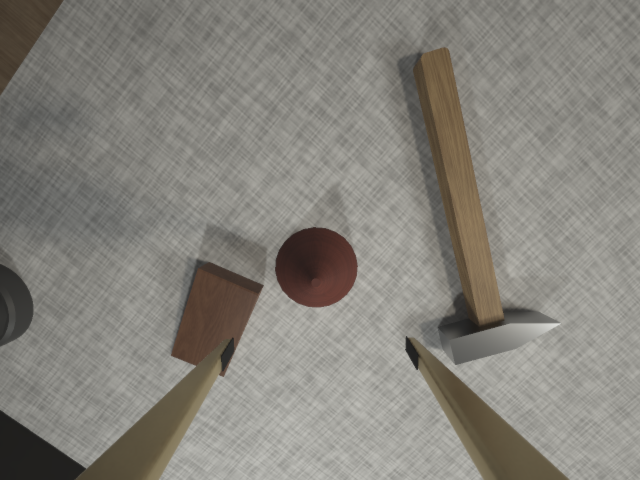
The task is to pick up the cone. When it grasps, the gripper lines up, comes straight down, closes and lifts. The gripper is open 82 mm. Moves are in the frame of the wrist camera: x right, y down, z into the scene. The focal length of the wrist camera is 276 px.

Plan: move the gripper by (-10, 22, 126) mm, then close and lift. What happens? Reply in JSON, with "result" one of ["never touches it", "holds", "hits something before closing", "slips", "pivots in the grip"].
{"result": "never touches it"}

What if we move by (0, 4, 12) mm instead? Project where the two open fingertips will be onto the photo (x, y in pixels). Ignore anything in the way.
(241, 343) and (398, 342)

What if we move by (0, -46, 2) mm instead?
(235, 249) and (404, 248)

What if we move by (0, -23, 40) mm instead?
(253, 283) and (385, 282)

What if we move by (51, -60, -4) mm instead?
(341, 217) and (518, 216)

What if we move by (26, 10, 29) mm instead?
(294, 341) and (434, 340)

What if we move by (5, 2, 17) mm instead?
(253, 335) and (405, 334)

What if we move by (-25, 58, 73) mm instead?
(231, 384) and (341, 383)
